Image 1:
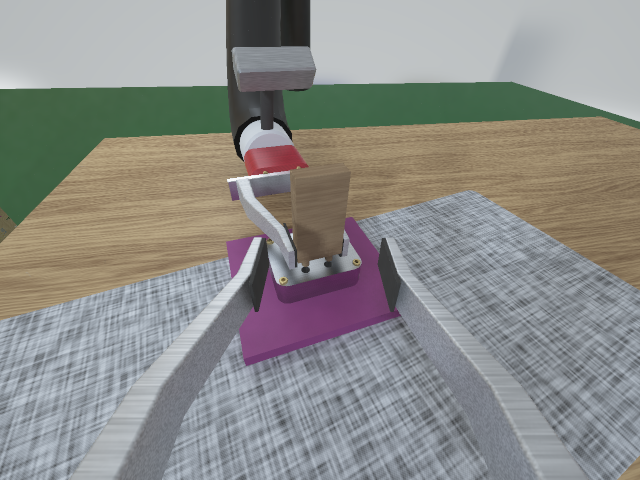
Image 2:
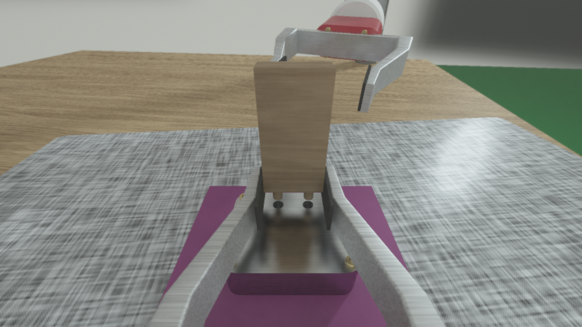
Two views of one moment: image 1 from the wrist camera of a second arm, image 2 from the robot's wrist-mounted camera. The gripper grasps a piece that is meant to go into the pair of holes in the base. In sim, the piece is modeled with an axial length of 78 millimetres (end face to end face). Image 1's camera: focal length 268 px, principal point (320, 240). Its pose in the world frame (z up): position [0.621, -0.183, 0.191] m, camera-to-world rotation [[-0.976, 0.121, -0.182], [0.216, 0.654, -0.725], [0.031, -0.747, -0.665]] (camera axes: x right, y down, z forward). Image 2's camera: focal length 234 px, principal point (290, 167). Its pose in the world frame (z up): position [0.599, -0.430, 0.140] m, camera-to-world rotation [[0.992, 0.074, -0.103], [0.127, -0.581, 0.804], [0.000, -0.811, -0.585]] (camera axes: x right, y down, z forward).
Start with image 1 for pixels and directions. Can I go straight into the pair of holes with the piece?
Yes. It's lined up and straight, so guide it straight in.
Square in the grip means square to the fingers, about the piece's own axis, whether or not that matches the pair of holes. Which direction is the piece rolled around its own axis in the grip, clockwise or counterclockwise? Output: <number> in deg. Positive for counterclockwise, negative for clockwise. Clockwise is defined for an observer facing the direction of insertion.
0
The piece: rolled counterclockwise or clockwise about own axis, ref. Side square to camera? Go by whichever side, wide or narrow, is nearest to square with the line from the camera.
Counterclockwise
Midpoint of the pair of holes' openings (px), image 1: (317, 266)
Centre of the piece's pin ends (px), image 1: (317, 261)
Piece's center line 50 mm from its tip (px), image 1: (319, 209)
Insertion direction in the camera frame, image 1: [-0.03, 0.75, 0.66]
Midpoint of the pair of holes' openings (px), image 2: (293, 204)
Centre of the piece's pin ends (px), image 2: (293, 197)
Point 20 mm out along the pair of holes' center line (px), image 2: (293, 180)
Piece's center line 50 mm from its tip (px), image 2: (293, 123)
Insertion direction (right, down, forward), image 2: [0.00, 0.81, 0.59]
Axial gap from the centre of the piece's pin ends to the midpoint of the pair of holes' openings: 6.0 mm
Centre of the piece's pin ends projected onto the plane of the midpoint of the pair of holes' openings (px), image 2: (293, 204)
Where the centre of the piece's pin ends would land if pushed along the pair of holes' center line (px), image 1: (317, 267)
